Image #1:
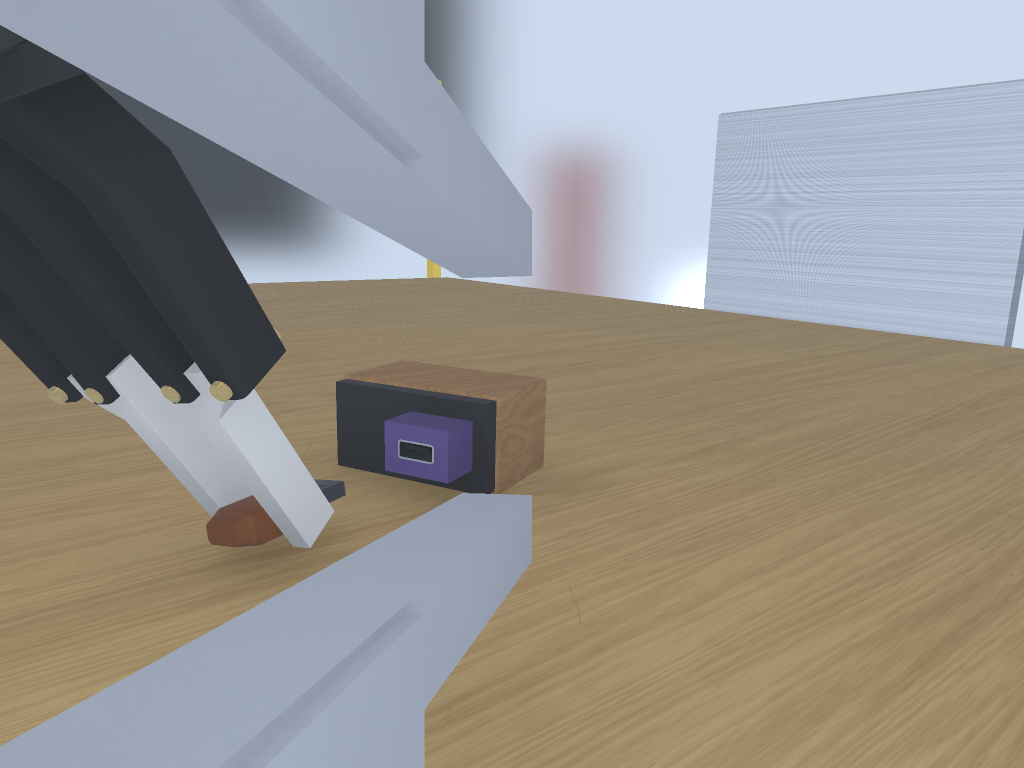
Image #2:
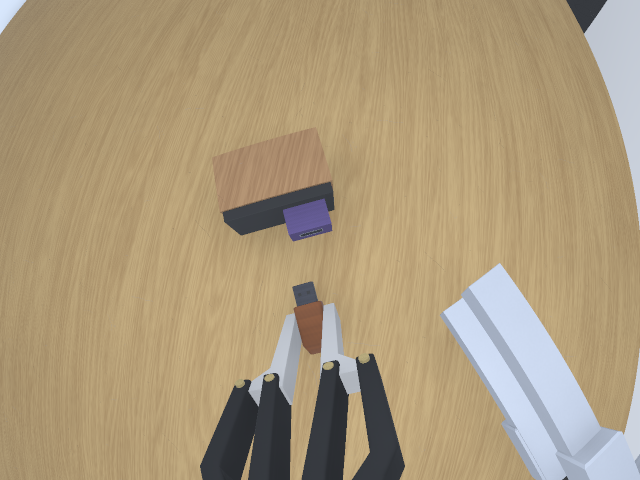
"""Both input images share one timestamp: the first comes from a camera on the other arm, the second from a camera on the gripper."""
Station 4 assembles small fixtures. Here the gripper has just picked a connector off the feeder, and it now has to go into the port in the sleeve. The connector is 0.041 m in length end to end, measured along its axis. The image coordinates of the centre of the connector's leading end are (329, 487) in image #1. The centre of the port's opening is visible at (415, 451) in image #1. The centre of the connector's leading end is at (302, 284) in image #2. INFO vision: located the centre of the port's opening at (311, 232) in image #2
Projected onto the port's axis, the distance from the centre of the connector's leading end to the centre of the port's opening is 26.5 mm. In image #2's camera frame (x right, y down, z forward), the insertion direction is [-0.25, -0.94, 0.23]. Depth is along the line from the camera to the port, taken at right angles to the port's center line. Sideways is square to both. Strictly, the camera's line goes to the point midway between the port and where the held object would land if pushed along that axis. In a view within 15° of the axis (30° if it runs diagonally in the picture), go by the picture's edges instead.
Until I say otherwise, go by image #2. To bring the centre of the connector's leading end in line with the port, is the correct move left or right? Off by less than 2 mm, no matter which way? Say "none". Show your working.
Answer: Tip at (302, 284), port at (311, 232)
Gap along the axis ≈ 26.5 mm
Pushed straight in, it lands at (291, 240)
Its miss has a component of 21.1 px left
Scale that way ≈ 1.71 px/mm
Offset = 21.1 / 1.71 = 12.3 mm
=> right
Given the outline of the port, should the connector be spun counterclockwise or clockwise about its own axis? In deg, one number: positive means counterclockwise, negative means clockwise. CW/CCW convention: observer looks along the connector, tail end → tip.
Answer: -8
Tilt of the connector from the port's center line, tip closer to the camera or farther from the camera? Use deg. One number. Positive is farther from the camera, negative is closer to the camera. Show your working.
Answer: If it were straight, the connector would be seen about 83° from end-on
It's seen about 83° from end-on
Its tail end leans 83 - 83 = 0°
=> 0
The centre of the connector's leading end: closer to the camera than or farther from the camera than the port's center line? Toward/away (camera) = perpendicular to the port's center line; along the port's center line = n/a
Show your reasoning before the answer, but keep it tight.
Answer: Image #2: tip at (302, 284), port at (311, 232)
Image #1: tip at (329, 487), port at (415, 451)
Let g be the gap along the axis, d the offset away from image #2's camera, and s the offset to the right in image #2
s ≈ -12.3 mm
In image #2 it looks 27.3 mm out along the axis: 0.97 g + 0.26 d + 0.01 s = 27.3
In image #1 it looks -0.8 mm across the axis (down is positive): 0.85 d + 0.53 s = -0.8
Solving: g = 26.5 mm, d = 6.7 mm
=> farther
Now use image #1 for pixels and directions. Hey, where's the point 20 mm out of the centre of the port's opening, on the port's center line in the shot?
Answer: (377, 468)
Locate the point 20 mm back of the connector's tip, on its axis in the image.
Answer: (281, 508)
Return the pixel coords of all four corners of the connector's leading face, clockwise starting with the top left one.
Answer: (313, 479), (344, 480), (346, 495), (315, 493)
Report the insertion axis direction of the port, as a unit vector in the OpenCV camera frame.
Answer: [0.46, -0.18, 0.87]
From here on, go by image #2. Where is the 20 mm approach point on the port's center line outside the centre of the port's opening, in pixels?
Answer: (320, 266)
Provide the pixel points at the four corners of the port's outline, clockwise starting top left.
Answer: (300, 234), (321, 228), (322, 231), (301, 236)
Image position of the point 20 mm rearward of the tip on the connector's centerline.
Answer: (311, 317)
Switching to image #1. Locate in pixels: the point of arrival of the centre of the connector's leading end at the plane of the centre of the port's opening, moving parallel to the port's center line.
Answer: (383, 463)
